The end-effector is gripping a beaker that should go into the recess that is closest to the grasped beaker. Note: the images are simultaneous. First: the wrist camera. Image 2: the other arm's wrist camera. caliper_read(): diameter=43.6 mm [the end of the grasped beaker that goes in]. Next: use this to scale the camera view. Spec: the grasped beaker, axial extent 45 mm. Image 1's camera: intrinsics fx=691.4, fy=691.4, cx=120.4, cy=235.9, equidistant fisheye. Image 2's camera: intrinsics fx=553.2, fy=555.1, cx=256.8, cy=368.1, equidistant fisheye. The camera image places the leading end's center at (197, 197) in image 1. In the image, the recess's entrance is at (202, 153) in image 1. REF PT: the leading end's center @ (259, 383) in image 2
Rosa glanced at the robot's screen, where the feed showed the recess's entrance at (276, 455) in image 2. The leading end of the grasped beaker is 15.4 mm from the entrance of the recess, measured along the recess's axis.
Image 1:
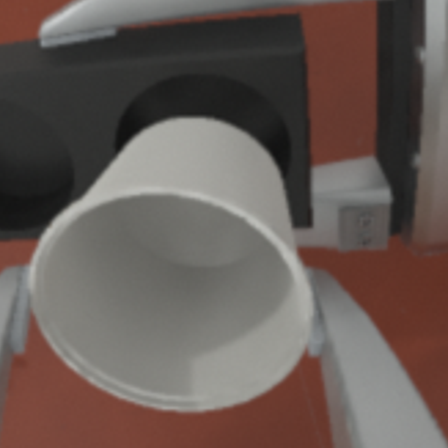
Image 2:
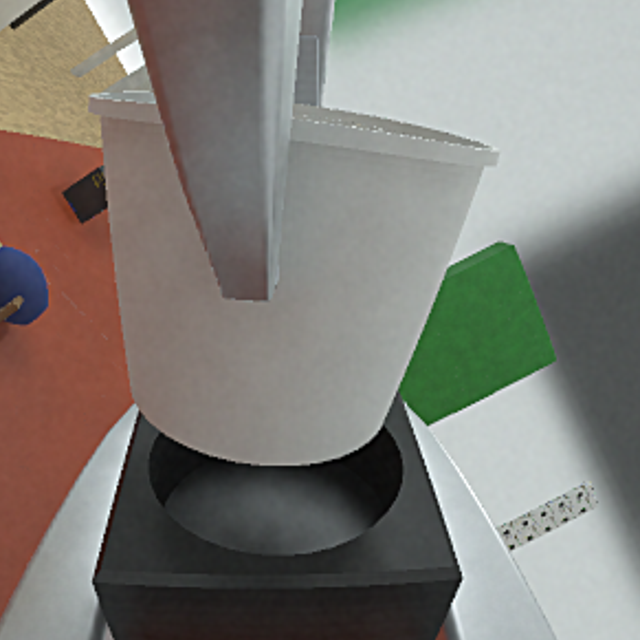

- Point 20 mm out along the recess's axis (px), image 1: (197, 198)
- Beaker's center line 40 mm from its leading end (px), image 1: (171, 297)
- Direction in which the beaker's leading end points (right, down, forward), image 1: [0.22, -0.56, 0.80]
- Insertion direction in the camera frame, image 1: [0.16, -0.64, 0.75]
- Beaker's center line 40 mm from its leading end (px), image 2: (292, 141)
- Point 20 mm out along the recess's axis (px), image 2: (278, 362)
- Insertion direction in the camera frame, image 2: [0.00, 0.85, 0.53]
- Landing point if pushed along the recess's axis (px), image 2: (259, 452)
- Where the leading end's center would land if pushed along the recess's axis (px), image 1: (201, 162)

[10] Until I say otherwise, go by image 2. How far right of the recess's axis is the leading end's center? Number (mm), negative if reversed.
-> -3

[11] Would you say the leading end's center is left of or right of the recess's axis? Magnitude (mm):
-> Left, 3 mm

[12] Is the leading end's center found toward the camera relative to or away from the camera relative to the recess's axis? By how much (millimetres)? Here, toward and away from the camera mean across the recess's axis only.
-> Away, 1 mm

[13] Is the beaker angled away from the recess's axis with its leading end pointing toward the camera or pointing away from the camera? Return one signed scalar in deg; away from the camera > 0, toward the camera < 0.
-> -3

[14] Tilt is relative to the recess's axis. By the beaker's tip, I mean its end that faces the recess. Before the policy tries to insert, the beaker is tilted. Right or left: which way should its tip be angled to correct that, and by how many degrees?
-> Right, 6 degrees

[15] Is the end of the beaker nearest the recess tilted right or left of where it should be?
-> left

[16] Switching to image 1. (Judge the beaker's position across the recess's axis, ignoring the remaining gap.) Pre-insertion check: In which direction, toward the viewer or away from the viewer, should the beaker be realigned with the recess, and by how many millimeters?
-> Toward the viewer, 3 mm

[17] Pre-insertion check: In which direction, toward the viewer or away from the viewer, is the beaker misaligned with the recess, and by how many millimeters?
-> Away from the viewer, 3 mm
